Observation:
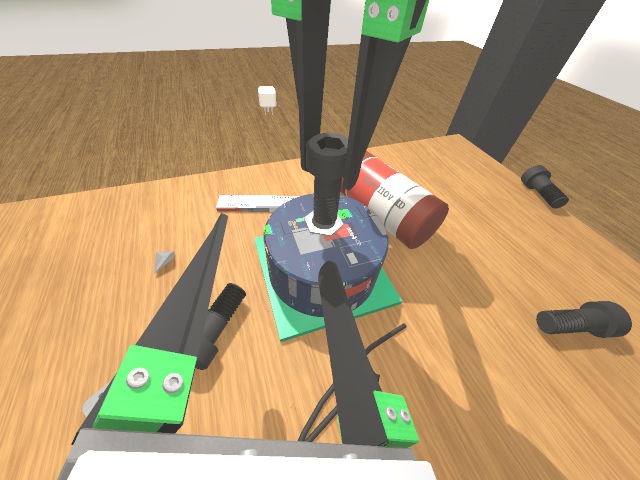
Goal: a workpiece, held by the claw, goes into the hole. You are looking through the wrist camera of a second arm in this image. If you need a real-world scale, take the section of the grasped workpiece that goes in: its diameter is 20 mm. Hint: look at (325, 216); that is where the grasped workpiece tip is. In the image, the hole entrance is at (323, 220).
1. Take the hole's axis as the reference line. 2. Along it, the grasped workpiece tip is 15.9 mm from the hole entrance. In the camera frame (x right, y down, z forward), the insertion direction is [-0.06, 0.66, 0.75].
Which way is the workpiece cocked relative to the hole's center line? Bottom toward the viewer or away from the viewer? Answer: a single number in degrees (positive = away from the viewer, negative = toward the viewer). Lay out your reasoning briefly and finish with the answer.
If it were straight, the workpiece would be seen about 47° from end-on
It's seen about 44° from end-on
Its rear end leans 47 - 44 = 3° toward the viewer, so its bottom points away from the viewer
Final answer: 3
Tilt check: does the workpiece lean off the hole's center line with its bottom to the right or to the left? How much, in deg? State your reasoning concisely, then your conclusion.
Bottom at (325, 216)
50 mm back along its center line: (329, 164)
If it were straight, that would be at (330, 163)
The difference has a component of 1.2 px to the left
At about 1.49 px/mm, that's 1.2 / 1.49 = 0.8 mm
Its rear end leans asin(0.8 / 50) = 1° that way, so its bottom points to the right
Final answer: right, 1°
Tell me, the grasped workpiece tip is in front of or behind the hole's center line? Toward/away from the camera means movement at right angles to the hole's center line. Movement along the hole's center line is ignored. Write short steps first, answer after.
Bottom at (325, 216), hole at (323, 220)
Gap along the axis ≈ 15.9 mm
Pushed straight in, it lands at (323, 230)
Its miss has a component of 9.4 px toward the viewer
Scale that way ≈ 0.82 px/mm
Offset = 9.4 / 0.82 = 11.5 mm
Final answer: in front
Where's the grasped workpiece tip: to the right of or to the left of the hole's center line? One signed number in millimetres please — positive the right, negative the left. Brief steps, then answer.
Bottom at (325, 216), hole at (323, 220)
Gap along the axis ≈ 15.9 mm
Pushed straight in, it lands at (323, 230)
Its miss has a component of 1.2 px to the right
Scale that way ≈ 1.15 px/mm
Offset = 1.2 / 1.15 = 1.0 mm
Final answer: 1.0
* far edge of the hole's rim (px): (324, 212)
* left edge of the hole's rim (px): (311, 219)
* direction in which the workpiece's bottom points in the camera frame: [-0.04, 0.63, 0.77]
